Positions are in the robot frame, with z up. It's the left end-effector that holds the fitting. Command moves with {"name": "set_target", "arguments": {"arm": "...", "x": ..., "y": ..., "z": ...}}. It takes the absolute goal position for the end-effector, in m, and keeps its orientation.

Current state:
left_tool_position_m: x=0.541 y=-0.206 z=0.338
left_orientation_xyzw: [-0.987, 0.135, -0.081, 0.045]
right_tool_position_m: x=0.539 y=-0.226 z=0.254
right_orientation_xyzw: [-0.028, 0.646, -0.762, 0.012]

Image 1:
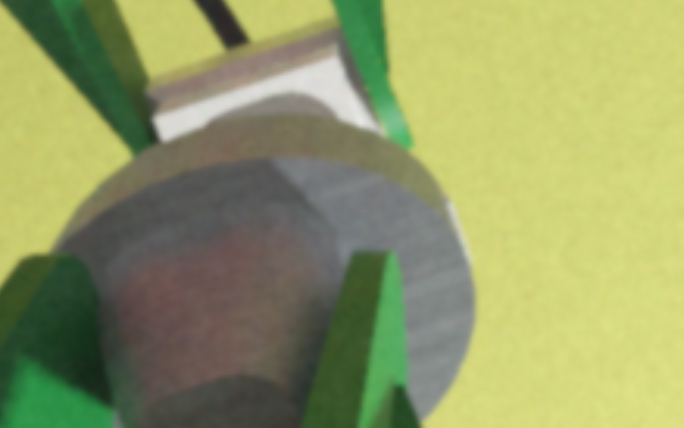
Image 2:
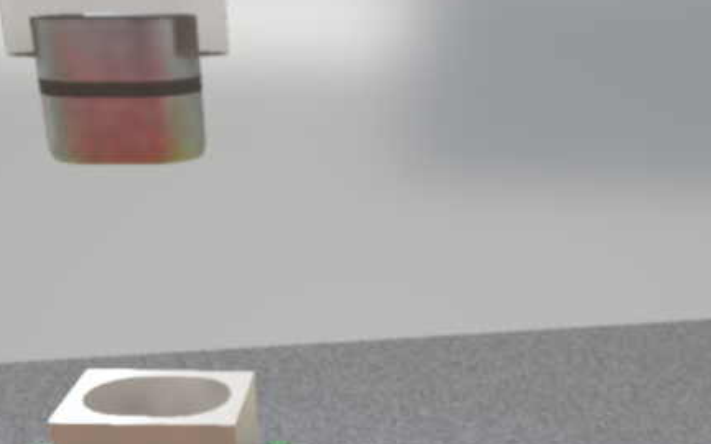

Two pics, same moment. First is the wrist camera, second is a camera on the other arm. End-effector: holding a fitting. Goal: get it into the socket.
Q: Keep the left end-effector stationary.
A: {"name": "set_target", "arguments": {"arm": "left", "x": 0.541, "y": -0.206, "z": 0.338}}
